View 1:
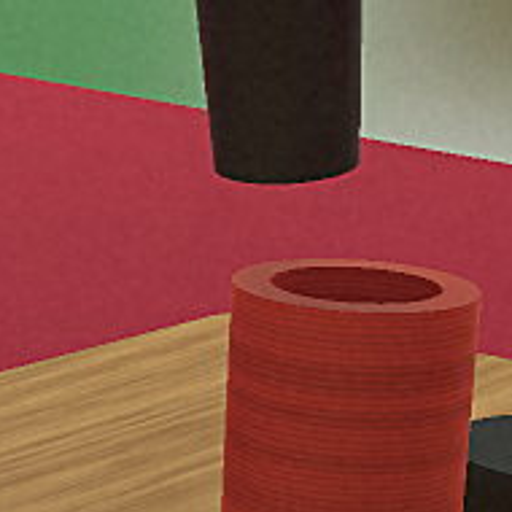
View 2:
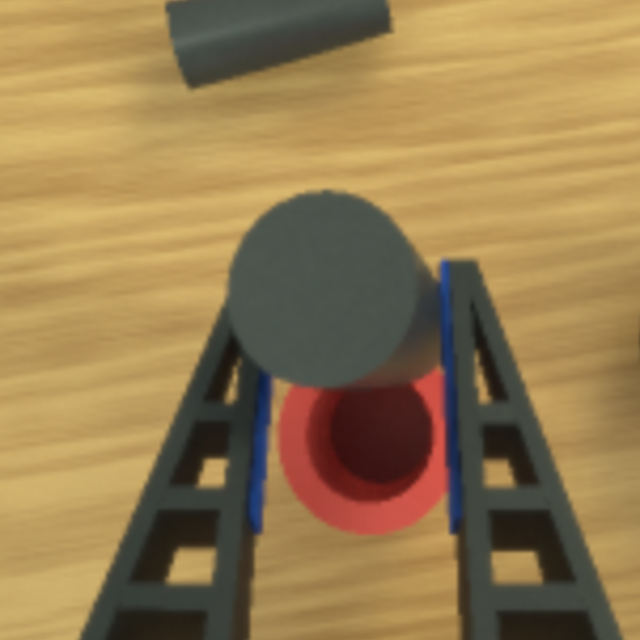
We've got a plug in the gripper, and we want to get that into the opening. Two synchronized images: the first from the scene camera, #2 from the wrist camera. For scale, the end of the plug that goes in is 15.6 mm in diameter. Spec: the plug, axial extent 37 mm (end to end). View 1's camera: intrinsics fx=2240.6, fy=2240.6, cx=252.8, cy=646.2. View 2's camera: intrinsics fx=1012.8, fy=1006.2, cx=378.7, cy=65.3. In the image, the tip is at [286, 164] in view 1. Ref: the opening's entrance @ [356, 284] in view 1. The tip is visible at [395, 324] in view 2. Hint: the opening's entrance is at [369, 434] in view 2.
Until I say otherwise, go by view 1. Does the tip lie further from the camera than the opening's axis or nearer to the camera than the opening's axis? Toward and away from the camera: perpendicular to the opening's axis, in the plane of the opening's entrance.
Further
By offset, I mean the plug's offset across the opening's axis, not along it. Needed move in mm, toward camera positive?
10.7 mm
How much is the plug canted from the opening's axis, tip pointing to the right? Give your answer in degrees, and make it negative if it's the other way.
+6
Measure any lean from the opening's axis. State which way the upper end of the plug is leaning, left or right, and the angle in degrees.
Left, 6 degrees
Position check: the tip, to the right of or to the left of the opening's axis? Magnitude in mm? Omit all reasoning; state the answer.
7.1 mm left
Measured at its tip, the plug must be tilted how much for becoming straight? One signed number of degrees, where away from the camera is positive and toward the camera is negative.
-6°
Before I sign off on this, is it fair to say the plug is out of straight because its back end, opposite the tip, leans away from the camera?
No
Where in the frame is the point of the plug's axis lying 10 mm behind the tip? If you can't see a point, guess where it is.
[281, 57]
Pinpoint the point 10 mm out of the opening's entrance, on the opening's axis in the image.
[363, 173]
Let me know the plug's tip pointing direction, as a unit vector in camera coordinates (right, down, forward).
[0.05, 0.89, 0.46]
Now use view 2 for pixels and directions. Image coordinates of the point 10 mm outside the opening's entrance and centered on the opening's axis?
[365, 435]
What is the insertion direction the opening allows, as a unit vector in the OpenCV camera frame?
[0.04, 0.33, 0.94]
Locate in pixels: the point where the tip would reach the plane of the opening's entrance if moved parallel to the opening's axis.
[396, 330]
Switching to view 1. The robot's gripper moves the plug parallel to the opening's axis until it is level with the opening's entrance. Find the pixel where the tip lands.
[281, 257]
